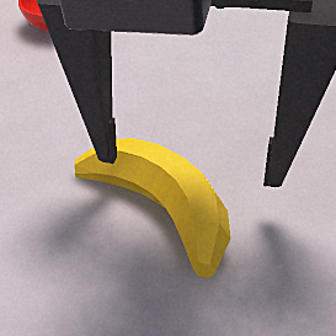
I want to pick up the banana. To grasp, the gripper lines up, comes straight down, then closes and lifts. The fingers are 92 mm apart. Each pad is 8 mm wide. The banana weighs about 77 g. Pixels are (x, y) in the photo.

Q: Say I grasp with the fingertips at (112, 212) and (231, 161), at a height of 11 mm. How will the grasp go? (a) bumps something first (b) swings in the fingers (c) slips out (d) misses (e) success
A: e
